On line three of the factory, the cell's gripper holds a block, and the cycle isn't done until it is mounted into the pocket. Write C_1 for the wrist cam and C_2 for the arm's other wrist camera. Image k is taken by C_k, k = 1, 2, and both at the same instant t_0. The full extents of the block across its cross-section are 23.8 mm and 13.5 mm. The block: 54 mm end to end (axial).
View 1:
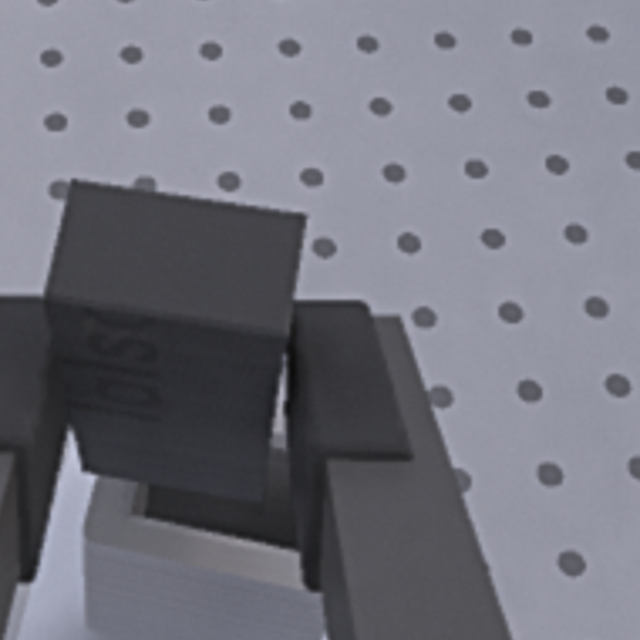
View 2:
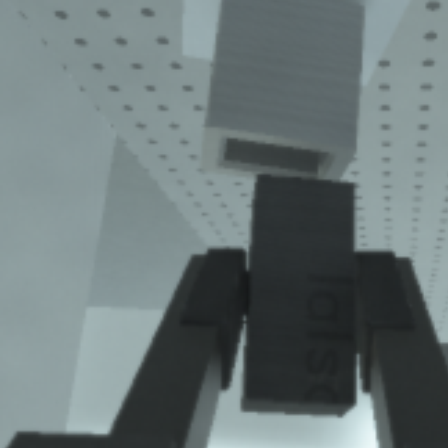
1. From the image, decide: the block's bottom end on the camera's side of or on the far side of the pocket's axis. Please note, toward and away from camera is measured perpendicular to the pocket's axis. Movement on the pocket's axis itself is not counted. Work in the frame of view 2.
far side

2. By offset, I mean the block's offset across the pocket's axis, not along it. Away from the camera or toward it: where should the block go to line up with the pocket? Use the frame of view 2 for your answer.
Toward it

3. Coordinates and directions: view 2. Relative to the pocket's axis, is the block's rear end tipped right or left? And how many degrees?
3° right

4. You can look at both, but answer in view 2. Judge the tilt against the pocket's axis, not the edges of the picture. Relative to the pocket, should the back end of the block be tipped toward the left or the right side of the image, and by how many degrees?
Toward the left side, 3 degrees

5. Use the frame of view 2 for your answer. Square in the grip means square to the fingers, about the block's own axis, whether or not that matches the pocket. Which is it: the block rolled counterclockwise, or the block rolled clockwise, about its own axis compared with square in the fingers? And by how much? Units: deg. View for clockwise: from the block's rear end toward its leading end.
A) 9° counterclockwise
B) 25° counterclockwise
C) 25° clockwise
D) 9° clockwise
D

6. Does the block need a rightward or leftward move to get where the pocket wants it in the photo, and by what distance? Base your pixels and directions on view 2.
Leftward, 7 mm

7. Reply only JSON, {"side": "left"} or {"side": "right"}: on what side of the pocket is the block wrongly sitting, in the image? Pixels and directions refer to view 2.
{"side": "right"}

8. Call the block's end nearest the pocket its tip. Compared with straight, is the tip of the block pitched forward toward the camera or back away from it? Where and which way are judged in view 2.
The tip is pitched back away from the camera.

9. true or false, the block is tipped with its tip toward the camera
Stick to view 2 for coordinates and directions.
false

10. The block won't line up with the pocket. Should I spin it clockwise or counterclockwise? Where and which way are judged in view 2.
Spin it 2° clockwise.

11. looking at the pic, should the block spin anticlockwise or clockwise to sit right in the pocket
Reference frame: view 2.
clockwise
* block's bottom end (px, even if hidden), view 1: (180, 440)
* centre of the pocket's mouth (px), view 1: (230, 481)
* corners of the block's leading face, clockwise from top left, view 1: (105, 383), (272, 411), (258, 500), (86, 470)
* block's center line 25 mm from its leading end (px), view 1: (178, 369)
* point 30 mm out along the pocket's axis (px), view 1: (252, 380)
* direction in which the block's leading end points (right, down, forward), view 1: [0.03, 0.39, 0.92]
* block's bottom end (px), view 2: (302, 190)
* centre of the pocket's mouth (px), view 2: (274, 160)
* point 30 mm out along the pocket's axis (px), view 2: (263, 277)
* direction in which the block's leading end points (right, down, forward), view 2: [0.03, -0.93, 0.36]
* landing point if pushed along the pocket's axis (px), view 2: (303, 167)
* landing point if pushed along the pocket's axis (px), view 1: (177, 459)

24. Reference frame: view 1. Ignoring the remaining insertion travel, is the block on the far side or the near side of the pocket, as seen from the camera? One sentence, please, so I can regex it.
It is on the far side.

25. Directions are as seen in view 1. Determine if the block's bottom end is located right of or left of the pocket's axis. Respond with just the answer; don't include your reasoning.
left
